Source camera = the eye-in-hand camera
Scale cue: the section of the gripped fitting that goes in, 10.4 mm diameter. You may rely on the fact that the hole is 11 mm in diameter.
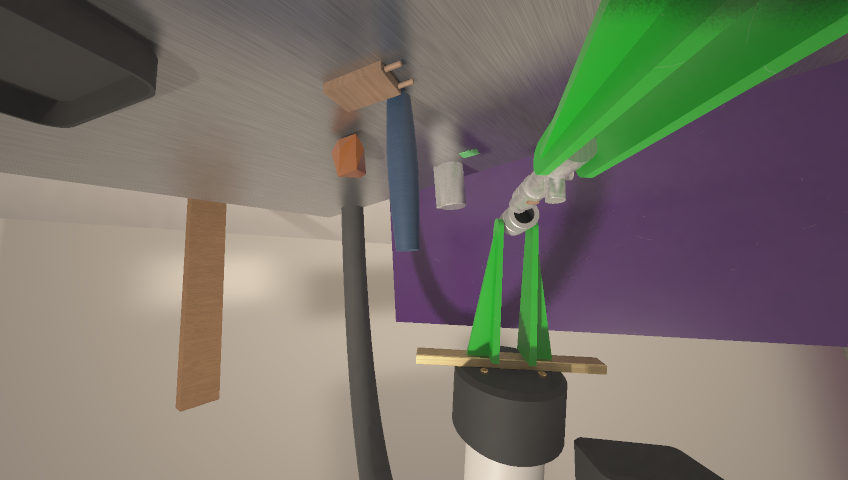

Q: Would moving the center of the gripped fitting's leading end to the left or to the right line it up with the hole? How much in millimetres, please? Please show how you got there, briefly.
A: Tip at (517, 204), hole at (524, 213)
Gap along the axis ≈ 0.4 mm
Pushed straight in, it lands at (517, 205)
Its miss has a component of 6.0 px to the left
Scale that way ≈ 1.75 px/mm
Offset = 6.0 / 1.75 = 3.4 mm
Answer: right, 3.4 mm
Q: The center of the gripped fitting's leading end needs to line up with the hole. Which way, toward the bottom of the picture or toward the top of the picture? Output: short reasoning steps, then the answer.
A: Tip at (517, 204), hole at (524, 213)
Gap along the axis ≈ 0.4 mm
Pushed straight in, it lands at (517, 205)
Its miss has a component of 8.5 px toward the top of the picture
Scale that way ≈ 1.7 px/mm
Offset = 8.5 / 1.7 = 5.0 mm
Answer: down
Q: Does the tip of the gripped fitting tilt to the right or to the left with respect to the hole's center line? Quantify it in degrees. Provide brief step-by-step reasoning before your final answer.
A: Tip at (517, 204)
30 mm back along its center line: (537, 184)
If it were straight, that would be at (537, 187)
The difference has a component of 0.4 px to the right
At about 2.14 px/mm, that's 0.4 / 2.14 = 0.2 mm
Its back end leans asin(0.2 / 30) = 0° that way
Answer: 0 deg
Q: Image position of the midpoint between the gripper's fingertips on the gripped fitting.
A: (558, 165)
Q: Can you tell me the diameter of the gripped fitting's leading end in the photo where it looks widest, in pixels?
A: 18 px
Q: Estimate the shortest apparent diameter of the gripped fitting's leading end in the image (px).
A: 16 px
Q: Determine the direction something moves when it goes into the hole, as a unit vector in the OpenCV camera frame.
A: [0.01, 0.17, 0.98]
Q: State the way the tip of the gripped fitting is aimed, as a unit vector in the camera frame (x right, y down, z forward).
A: [0.01, 0.21, 0.98]
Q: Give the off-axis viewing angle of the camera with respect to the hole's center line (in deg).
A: 23 deg
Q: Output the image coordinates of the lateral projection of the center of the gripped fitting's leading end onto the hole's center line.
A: (524, 213)
